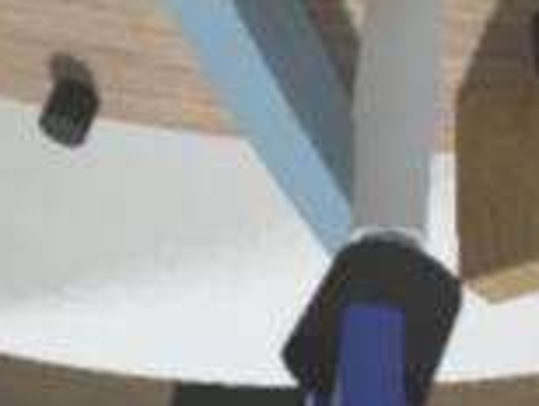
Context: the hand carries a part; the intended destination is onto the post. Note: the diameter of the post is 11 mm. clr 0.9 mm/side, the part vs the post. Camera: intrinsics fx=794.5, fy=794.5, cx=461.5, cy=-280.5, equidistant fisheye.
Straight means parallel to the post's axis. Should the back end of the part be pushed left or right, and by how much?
Right, 17°

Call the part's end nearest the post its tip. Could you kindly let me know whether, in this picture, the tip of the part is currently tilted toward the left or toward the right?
The tip is tilted toward the right.

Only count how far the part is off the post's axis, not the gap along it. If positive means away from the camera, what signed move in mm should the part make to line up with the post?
+7.3 mm

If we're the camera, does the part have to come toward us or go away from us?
away from us

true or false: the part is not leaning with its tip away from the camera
false

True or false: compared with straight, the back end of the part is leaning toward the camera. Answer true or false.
true

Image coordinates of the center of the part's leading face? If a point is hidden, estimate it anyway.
[398, 283]

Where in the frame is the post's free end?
[388, 245]

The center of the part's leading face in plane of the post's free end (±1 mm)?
No

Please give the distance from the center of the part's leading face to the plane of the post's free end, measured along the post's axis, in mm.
10.0

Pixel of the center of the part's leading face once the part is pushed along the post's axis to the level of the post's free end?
[400, 219]
